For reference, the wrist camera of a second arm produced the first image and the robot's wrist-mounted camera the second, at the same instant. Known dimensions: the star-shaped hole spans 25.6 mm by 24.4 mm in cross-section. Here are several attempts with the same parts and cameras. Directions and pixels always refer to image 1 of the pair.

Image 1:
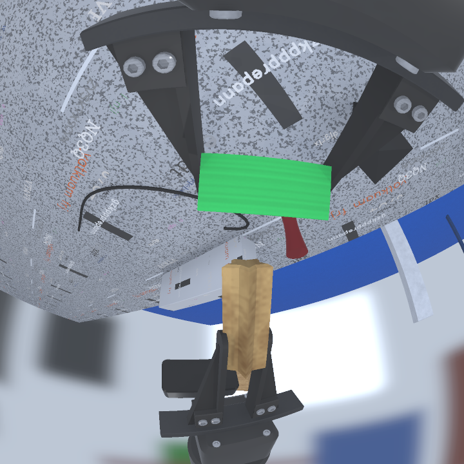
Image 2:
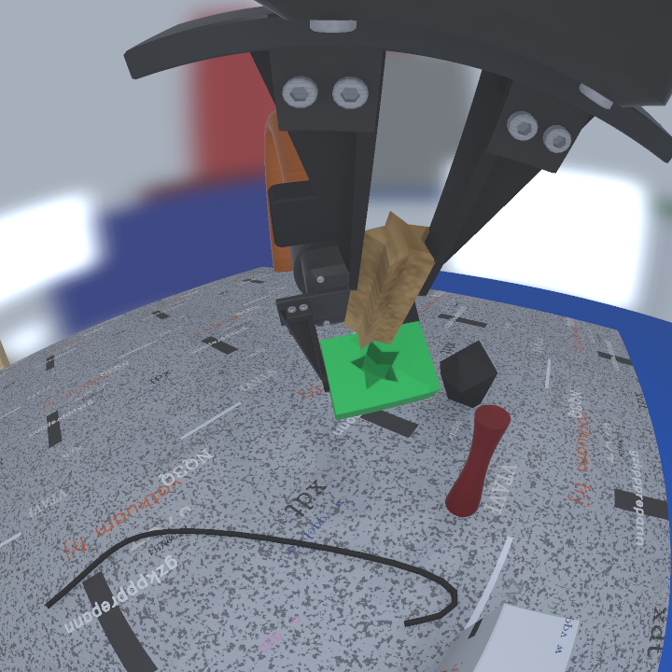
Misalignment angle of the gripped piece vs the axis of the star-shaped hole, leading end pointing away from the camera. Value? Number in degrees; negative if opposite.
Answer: +1
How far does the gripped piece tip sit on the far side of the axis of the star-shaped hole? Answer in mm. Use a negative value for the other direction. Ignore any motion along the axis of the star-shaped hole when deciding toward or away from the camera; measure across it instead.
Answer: -11
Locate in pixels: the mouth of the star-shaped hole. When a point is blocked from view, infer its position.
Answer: (256, 213)
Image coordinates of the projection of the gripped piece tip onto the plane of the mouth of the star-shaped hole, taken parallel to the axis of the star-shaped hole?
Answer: (250, 213)

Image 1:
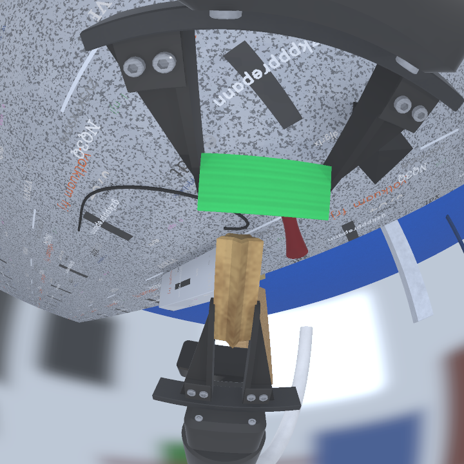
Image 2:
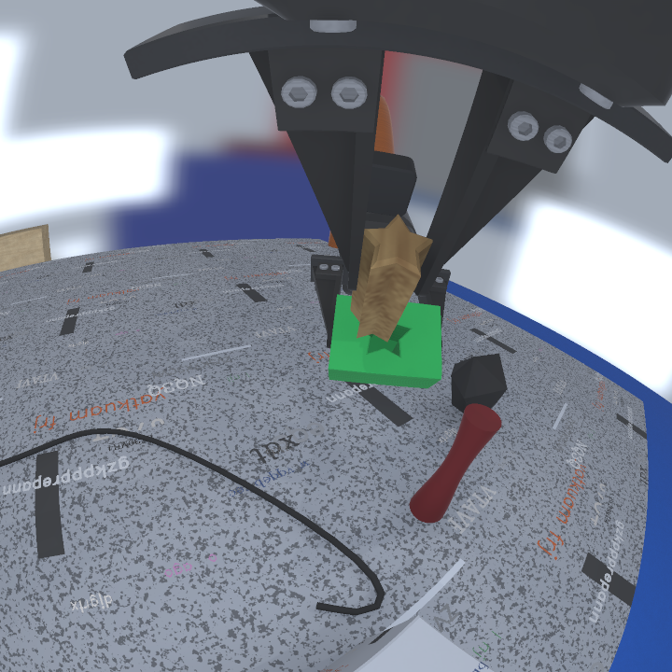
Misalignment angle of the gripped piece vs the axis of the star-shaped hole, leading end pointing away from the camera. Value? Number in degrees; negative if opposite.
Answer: -2
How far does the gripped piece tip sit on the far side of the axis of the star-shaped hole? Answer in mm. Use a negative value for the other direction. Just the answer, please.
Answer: -1
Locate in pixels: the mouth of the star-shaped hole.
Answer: (256, 213)
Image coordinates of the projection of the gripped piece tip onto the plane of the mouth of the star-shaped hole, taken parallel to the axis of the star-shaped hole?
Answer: (241, 212)

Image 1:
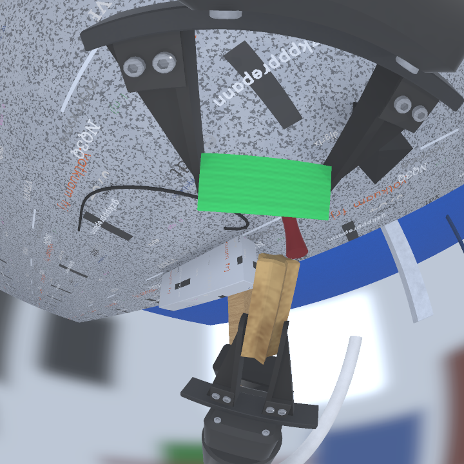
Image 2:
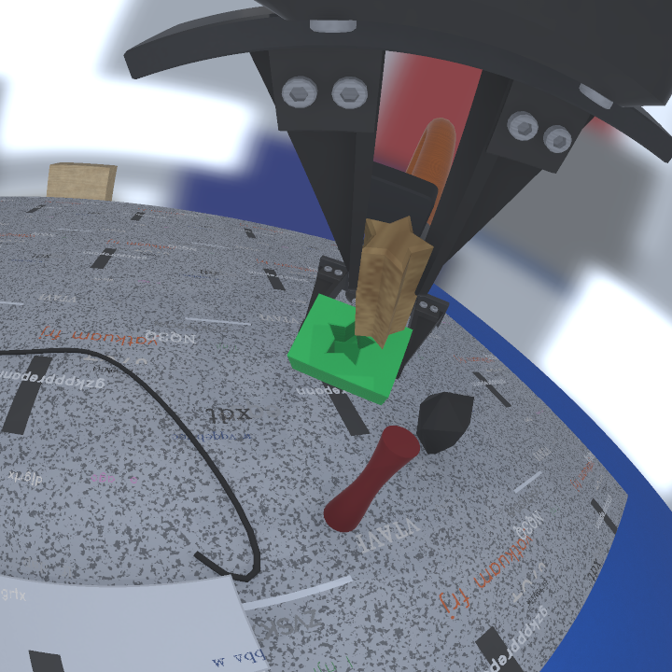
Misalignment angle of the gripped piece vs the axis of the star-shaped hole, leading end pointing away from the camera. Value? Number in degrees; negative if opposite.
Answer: 0
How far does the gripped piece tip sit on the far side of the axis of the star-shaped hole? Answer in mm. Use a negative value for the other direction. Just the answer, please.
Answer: -1
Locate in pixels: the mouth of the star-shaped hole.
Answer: (256, 213)
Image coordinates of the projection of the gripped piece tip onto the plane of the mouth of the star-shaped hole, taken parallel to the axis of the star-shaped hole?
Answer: (281, 215)
